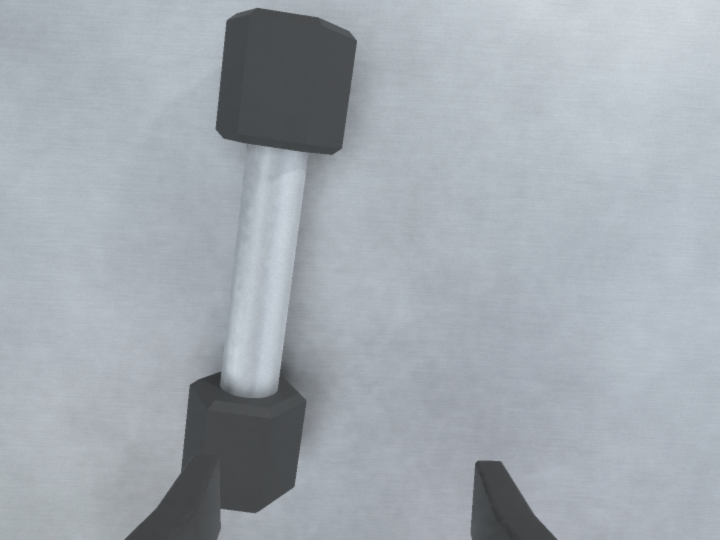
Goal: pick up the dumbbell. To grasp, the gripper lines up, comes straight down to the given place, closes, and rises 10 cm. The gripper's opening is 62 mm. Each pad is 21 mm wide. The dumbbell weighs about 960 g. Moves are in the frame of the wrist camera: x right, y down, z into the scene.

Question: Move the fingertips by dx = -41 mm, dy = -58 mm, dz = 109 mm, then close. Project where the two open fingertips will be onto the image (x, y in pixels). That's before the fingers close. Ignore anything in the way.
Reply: (179, 261) and (328, 265)

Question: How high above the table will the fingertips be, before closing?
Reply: 13 mm

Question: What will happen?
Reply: It's held firmly, and lifts cleanly.
